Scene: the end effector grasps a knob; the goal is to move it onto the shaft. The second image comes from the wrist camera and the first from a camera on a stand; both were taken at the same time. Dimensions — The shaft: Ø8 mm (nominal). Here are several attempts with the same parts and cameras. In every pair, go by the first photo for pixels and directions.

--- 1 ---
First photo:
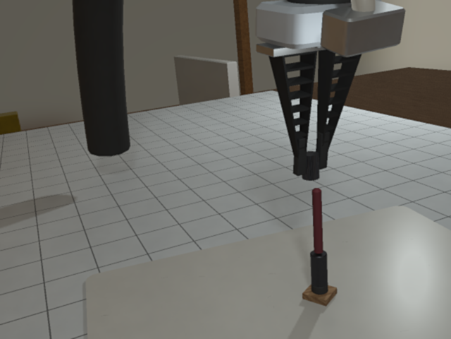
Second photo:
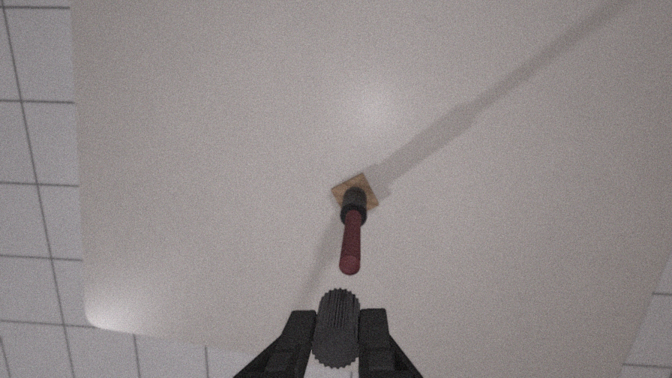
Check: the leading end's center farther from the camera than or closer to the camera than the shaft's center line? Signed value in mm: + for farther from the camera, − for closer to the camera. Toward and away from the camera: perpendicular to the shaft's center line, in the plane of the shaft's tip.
11.9
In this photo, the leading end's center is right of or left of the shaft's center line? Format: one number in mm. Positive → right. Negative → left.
-4.5

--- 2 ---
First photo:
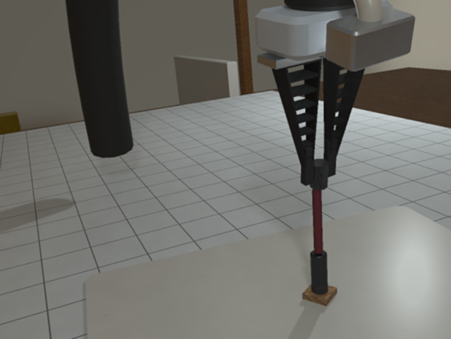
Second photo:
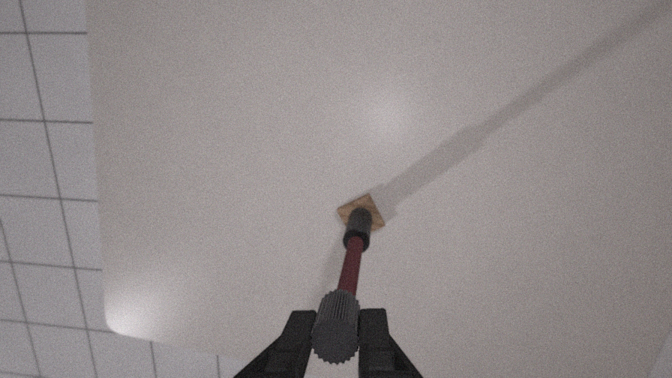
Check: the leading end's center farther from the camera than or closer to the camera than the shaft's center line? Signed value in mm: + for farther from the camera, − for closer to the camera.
-1.0
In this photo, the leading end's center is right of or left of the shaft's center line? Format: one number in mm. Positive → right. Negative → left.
1.7

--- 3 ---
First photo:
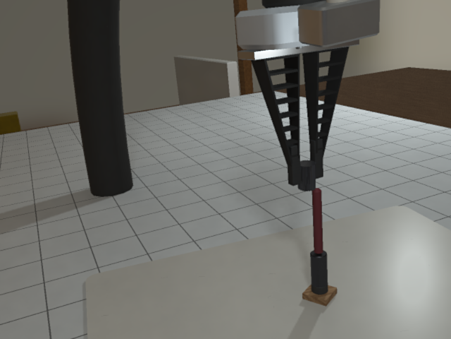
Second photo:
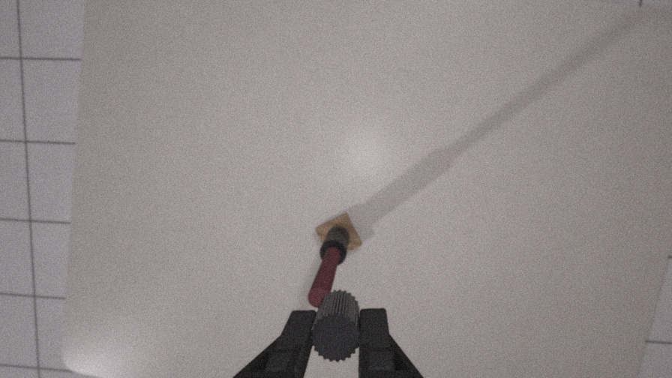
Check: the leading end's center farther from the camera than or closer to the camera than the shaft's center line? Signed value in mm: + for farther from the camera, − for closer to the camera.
-2.6
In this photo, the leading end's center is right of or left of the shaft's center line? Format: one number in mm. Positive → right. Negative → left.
-8.0
